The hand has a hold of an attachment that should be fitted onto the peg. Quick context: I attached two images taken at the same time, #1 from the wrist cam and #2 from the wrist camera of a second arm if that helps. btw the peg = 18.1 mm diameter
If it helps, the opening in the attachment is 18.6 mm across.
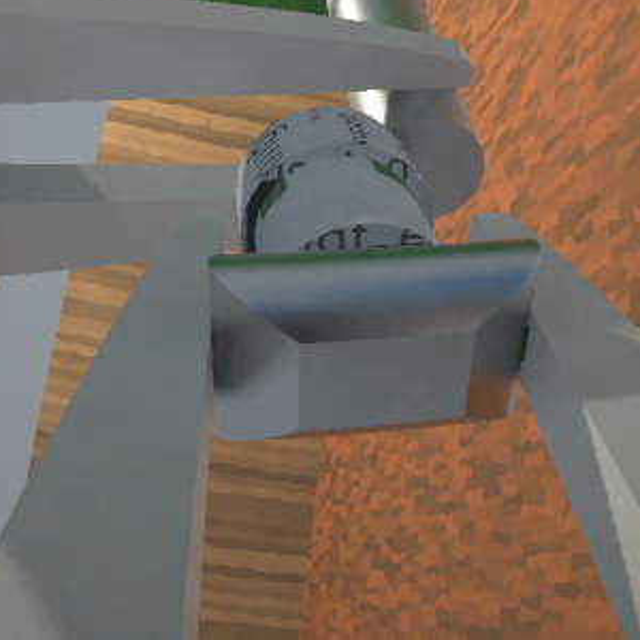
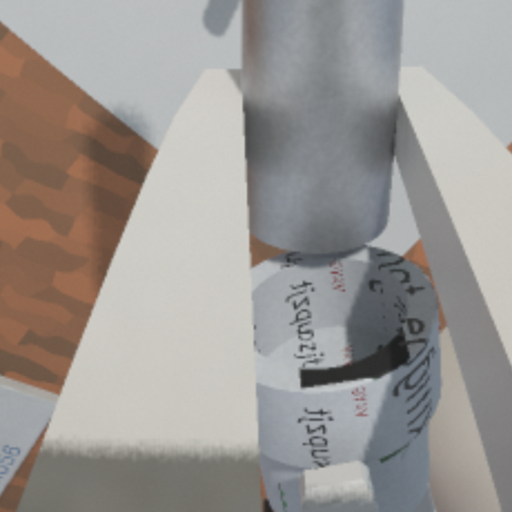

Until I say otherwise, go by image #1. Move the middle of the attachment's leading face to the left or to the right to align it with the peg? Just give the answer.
right

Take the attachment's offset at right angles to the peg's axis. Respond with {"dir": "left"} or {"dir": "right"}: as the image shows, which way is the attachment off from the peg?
{"dir": "left"}

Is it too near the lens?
Yes

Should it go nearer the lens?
No

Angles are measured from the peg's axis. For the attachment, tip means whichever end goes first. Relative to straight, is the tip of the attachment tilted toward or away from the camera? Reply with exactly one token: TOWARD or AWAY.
AWAY

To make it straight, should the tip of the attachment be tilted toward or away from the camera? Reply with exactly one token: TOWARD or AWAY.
TOWARD

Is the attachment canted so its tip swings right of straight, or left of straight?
Left
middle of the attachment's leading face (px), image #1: [324, 188]
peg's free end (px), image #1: [424, 171]
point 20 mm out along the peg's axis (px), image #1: [448, 258]
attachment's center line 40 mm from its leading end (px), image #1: [378, 358]
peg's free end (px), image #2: [314, 213]
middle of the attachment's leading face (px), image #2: [324, 309]
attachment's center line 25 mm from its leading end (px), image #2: [343, 449]
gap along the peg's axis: 3.8 mm
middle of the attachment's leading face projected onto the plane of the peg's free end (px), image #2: [326, 282]
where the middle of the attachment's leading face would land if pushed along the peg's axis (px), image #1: [322, 173]

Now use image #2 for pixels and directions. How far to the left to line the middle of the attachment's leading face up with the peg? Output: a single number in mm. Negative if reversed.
1.8

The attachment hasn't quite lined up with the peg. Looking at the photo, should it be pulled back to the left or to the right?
It should be pulled back to the left.
